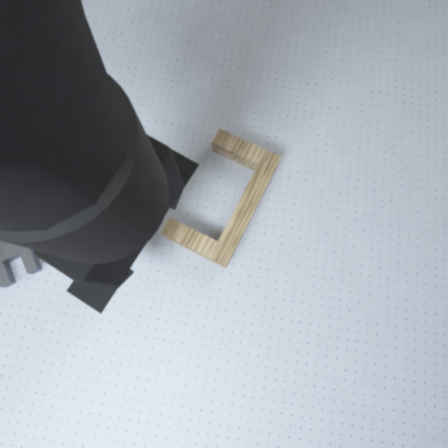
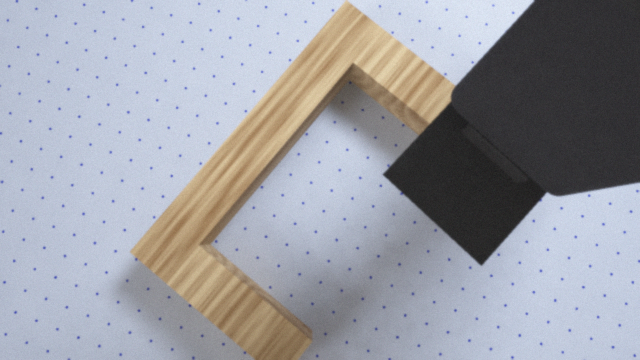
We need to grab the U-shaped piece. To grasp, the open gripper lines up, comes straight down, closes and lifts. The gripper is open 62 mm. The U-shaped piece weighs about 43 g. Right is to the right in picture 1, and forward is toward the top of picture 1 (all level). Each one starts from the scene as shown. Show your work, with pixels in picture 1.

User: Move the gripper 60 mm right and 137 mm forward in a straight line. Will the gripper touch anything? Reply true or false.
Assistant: Path of the gripper's tip: [151, 238] to [221, 97]
Height above the table: 33 mm to 33 mm
Nothing is in the way.
Answer: false

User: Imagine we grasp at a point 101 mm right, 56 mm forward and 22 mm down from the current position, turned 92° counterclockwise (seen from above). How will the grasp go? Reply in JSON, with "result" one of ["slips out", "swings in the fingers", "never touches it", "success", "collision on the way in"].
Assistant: Open fingertips: [235, 171] and [292, 200]
Their height above the table: 11 mm
Way in: clear.
The fingers overlap it by 9 mm from their tips.
Width at the pads: 16 mm
Once gripped, the pads press on it head-on.
Weight: about 43 g
Center of mass: [231, 201], 32 mm horizontally from the middle of where it's gripped
The pads can hold that.
Answer: {"result": "success"}

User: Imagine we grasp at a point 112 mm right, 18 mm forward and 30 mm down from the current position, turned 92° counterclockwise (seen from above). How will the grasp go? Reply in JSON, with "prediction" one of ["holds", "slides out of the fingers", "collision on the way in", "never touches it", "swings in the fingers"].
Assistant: Open fingertips: [247, 210] and [305, 240]
Their height above the table: 3 mm
Way in: a finger hits the U-shaped piece at [247, 207].
Answer: {"prediction": "collision on the way in"}

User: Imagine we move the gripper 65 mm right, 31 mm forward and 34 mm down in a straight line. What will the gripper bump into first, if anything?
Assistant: Path of the gripper's tip: [151, 238] to [227, 213]
Height above the table: 33 mm to -1 mm
After 56 mm, a finger hits the U-shaped piece at [182, 243].
Answer: The U-shaped piece

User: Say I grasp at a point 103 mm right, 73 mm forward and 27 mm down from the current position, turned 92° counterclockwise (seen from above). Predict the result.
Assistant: Open fingertips: [237, 156] and [294, 184]
Their height above the table: 6 mm
Way in: a finger hits the U-shaped piece at [236, 152].
Answer: A finger hits the U-shaped piece on the way in.

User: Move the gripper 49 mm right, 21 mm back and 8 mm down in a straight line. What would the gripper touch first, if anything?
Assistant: Path of the gripper's tip: [151, 238] to [208, 263]
Height above the table: 33 mm to 25 mm
Nothing is in the way.
Answer: Nothing

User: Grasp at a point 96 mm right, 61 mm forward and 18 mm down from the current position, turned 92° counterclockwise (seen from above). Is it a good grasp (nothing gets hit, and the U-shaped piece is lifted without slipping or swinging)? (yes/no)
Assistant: Open fingertips: [230, 164] and [288, 193]
Their height above the table: 14 mm
Way in: clear.
The fingers overlap it by 5 mm from their tips.
Width at the pads: 16 mm
Once gripped, the pads press on it head-on.
Weight: about 43 g
Center of mass: [231, 201], 35 mm horizontally from the middle of where it's gripped
The pads can hold that.
Answer: yes

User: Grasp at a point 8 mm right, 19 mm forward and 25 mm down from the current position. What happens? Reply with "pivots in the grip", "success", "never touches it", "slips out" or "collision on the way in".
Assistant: Open fingertips: [148, 251] and [184, 197]
Their height above the table: 8 mm
Way in: clear.
The fingers overlap it by 12 mm from their tips.
Width at the pads: 16 mm
Once gripped, the pads press on it head-on.
Weight: about 43 g
Center of mass: [231, 201], 66 mm horizontally from the middle of where it's gripped
The pads can hold that.
Answer: success
